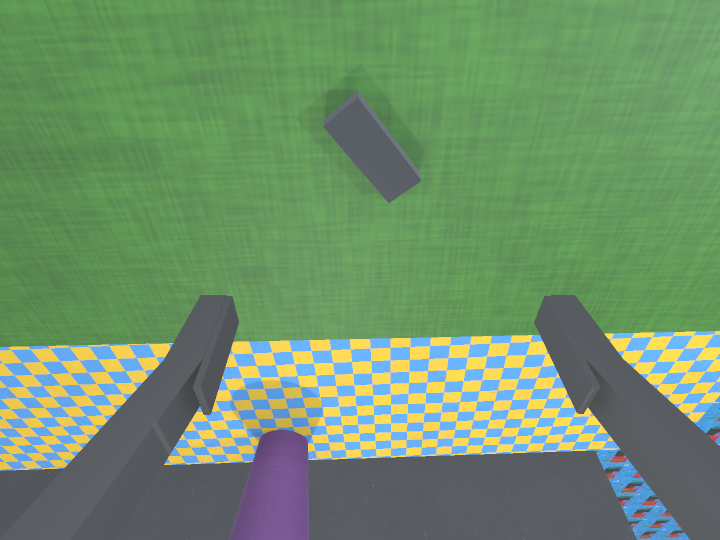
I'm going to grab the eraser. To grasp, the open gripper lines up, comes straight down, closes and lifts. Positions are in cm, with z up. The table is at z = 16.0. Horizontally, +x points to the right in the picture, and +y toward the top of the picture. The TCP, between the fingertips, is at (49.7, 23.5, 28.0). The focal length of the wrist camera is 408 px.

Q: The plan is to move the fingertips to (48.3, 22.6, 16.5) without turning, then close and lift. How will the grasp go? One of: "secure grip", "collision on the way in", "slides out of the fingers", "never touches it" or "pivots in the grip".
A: secure grip

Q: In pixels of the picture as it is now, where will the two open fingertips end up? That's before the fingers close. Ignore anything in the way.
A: (262, 171) and (432, 171)

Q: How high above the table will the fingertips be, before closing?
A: 0.5 cm

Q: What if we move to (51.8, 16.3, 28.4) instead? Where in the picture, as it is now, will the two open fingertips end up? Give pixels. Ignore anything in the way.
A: (318, 447) and (543, 446)

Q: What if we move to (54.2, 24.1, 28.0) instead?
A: (386, 294) and (694, 295)
